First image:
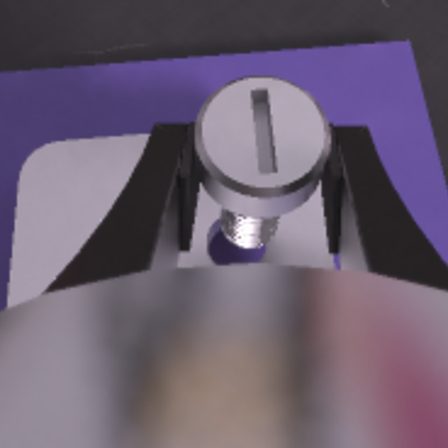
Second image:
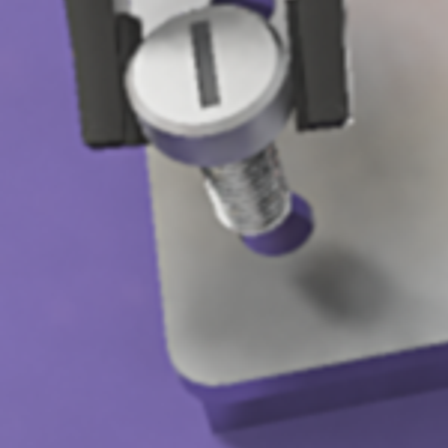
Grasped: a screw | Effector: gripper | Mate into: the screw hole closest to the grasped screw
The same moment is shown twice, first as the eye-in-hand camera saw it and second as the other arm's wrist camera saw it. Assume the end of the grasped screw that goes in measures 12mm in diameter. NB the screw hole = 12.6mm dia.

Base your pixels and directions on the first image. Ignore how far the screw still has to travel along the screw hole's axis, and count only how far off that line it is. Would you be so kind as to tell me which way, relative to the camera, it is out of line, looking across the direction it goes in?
Away from the camera

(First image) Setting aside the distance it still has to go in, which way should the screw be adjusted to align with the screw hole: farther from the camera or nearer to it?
Nearer

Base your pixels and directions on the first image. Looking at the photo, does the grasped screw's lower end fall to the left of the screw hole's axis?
No

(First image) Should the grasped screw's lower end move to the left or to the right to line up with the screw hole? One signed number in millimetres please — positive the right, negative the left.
-2.7

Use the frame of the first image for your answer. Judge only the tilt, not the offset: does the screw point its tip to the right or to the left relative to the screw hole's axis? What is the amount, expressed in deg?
4.0 degrees left

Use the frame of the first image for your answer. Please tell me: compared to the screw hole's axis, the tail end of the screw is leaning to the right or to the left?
Right

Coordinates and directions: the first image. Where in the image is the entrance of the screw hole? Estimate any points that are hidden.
(236, 241)

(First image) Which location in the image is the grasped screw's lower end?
(249, 220)

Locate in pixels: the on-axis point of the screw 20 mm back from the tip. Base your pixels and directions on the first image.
(256, 176)

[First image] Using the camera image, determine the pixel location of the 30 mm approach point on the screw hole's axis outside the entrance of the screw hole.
(233, 177)

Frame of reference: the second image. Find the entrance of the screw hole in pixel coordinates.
(276, 222)

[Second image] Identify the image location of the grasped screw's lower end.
(254, 203)

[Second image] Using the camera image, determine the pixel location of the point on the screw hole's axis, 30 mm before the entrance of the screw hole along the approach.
(254, 115)

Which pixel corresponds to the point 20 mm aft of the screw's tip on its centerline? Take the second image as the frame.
(229, 132)

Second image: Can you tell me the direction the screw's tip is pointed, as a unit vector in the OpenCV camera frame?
[0.11, 0.62, 0.78]

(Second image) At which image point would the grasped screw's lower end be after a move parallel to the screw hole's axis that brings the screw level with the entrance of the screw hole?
(260, 230)

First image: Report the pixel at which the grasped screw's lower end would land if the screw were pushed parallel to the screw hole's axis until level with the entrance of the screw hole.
(249, 235)
